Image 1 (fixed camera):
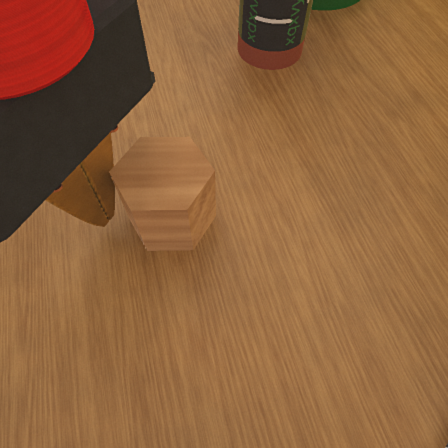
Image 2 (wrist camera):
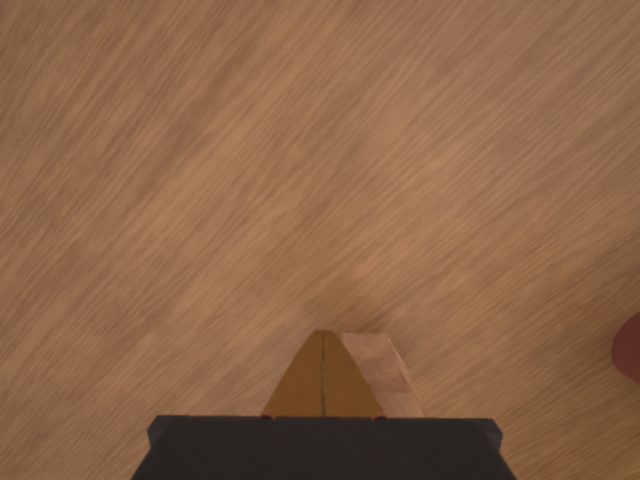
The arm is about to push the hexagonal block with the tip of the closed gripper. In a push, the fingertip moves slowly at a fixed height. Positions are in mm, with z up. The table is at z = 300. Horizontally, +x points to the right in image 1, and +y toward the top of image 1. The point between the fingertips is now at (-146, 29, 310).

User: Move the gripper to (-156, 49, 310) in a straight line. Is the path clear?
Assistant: Yes.
